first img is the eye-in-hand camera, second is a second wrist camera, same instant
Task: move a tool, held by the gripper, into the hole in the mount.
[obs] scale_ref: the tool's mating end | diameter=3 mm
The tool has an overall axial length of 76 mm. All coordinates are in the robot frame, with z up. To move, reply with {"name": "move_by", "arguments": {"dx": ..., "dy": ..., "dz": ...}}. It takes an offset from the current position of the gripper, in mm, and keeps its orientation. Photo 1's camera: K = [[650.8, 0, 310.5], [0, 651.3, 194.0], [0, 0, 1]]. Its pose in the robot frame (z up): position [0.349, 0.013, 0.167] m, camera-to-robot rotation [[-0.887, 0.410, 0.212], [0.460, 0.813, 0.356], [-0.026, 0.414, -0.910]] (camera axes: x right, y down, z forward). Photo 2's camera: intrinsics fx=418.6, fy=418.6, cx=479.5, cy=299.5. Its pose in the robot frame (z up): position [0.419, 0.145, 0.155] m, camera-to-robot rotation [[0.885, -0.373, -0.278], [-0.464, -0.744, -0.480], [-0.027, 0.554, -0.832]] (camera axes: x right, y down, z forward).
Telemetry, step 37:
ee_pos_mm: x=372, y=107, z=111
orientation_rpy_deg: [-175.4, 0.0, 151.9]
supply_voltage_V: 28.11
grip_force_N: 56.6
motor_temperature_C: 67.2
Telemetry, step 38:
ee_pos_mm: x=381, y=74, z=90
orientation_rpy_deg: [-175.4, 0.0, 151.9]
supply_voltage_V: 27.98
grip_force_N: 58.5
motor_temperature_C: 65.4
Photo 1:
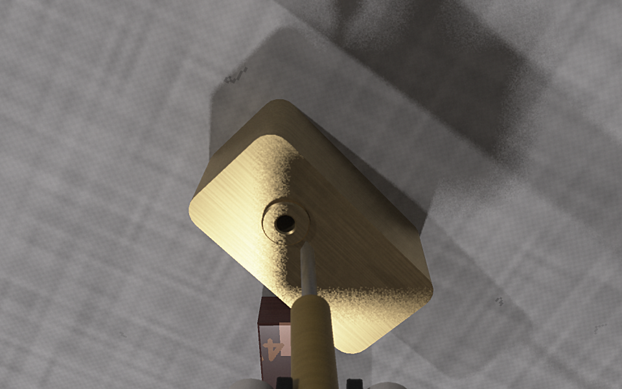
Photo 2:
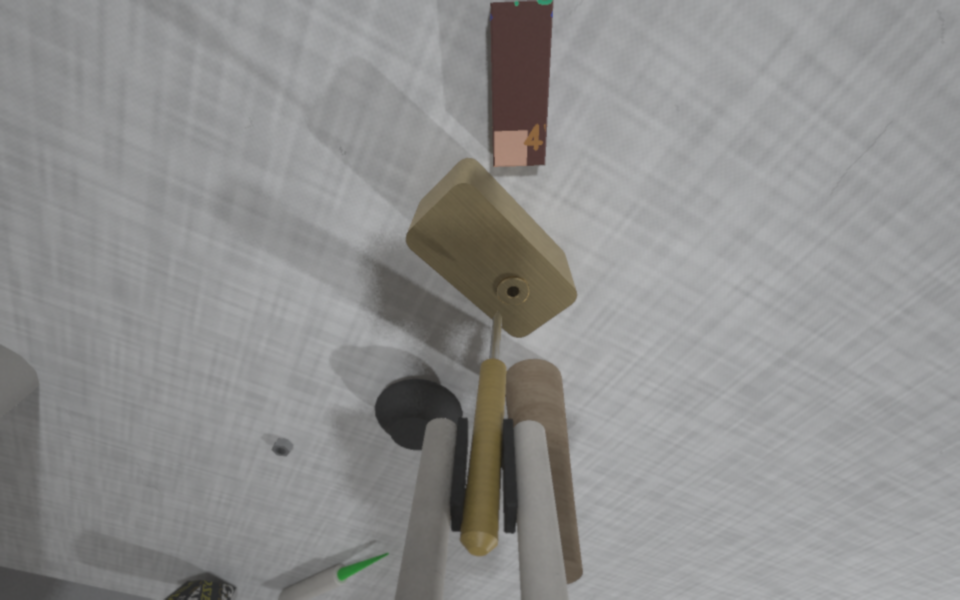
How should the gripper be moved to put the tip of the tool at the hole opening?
{"name": "move_by", "arguments": {"dx": 5, "dy": -2, "dz": -10}}
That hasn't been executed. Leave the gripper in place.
{"name": "move_by", "arguments": {"dx": 0, "dy": 0, "dz": 0}}
